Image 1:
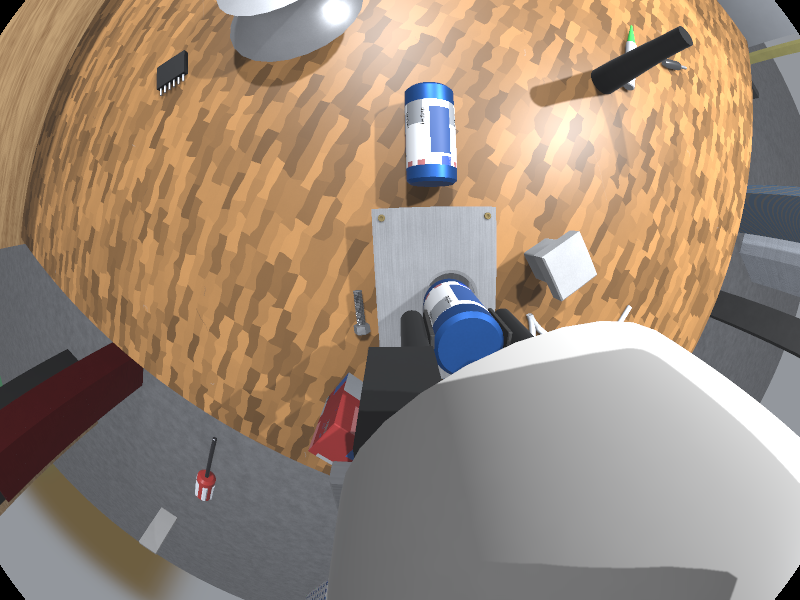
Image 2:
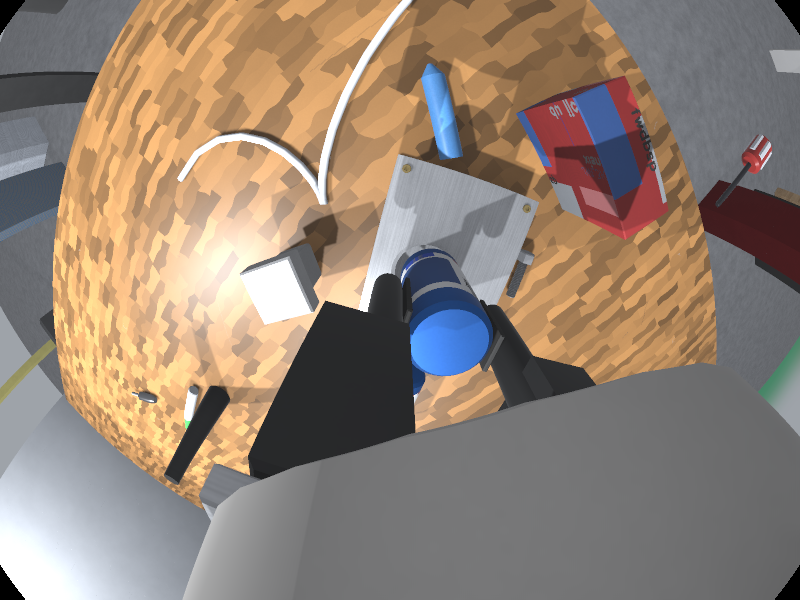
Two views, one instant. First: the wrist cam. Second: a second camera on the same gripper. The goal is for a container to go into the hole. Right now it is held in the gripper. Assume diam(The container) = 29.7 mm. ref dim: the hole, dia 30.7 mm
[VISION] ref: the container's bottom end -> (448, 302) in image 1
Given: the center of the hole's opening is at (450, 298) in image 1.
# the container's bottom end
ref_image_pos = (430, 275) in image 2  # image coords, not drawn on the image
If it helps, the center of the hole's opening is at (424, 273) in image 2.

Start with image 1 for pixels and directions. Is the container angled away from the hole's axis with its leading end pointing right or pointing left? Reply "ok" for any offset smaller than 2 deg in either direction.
ok

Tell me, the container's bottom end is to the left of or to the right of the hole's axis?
left

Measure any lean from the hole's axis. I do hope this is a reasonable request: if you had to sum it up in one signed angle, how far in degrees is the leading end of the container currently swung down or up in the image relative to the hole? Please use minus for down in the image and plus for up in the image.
+3°

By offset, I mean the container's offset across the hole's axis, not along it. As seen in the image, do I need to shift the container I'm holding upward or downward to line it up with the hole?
upward

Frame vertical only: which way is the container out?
Toward the bottom
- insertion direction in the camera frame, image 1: [-0.02, -0.24, 0.97]
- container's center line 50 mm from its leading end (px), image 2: (445, 327)
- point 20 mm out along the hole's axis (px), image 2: (426, 291)
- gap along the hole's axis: 4.0 mm
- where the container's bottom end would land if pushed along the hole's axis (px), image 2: (429, 272)
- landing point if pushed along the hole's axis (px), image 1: (446, 300)
